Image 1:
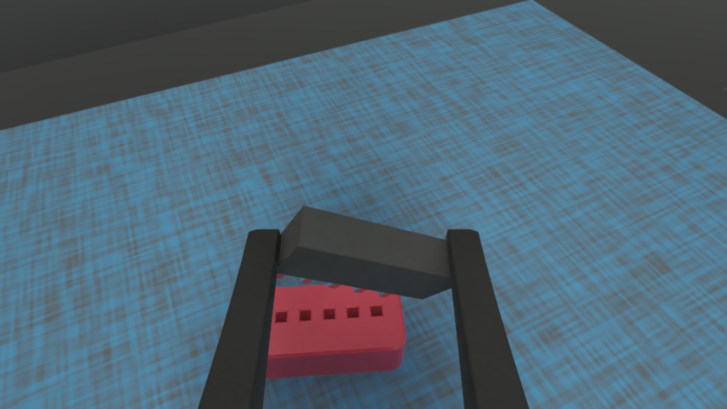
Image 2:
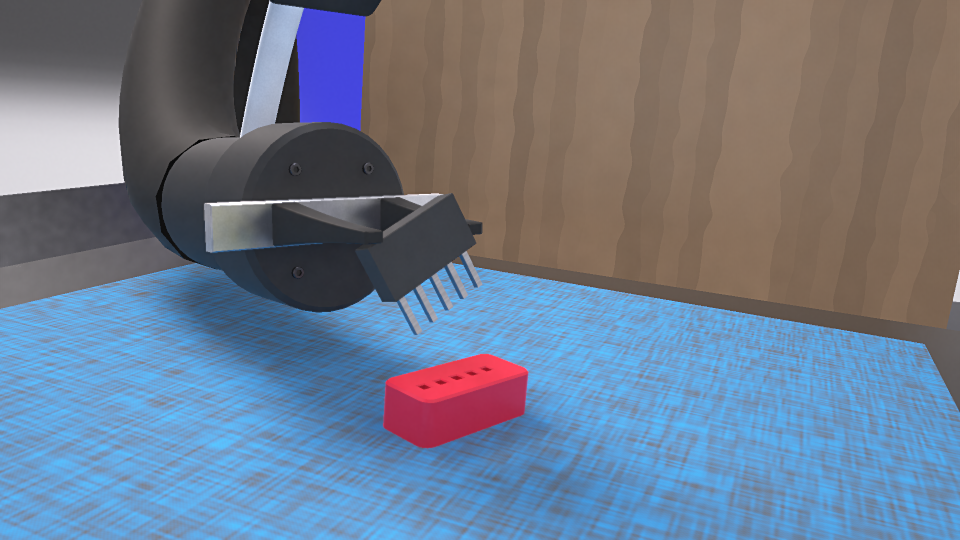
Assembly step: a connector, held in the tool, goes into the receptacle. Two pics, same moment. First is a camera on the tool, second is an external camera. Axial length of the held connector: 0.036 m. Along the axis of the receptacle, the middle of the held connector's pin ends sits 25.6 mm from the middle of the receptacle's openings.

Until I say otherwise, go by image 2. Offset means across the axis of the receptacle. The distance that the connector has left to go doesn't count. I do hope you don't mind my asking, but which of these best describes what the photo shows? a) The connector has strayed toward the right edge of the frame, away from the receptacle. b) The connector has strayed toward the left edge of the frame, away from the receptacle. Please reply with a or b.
b
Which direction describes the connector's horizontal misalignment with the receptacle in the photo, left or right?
Left
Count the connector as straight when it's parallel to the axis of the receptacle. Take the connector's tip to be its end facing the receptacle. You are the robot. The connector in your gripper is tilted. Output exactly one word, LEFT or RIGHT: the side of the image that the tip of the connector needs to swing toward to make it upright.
LEFT
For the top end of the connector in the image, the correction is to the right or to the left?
right
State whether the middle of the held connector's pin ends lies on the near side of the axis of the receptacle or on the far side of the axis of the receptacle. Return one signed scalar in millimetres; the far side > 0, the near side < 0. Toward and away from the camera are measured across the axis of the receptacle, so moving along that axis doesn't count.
1
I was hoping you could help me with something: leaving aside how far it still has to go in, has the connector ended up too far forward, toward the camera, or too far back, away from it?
back
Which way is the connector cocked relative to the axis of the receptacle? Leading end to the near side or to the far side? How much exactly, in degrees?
6 degrees to the far side
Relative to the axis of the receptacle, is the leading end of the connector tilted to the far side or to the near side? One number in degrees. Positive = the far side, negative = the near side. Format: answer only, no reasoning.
6
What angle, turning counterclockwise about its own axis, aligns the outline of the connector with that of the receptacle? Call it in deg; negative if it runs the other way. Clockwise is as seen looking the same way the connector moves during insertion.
4
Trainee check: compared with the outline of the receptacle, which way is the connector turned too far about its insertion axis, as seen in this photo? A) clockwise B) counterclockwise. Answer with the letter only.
A
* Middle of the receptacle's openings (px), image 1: x=329, y=313
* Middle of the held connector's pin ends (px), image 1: x=331, y=283
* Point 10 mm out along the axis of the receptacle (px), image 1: x=326, y=298
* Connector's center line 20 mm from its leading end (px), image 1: x=360, y=265
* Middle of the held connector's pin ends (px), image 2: x=449, y=308
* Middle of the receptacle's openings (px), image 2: x=456, y=376
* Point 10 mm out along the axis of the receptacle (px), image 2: x=458, y=351
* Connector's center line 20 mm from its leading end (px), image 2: x=425, y=261
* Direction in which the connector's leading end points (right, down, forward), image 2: [0.42, 0.86, 0.29]
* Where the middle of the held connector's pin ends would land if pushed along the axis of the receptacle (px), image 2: x=444, y=374
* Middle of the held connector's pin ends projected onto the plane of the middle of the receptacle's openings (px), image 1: x=336, y=324
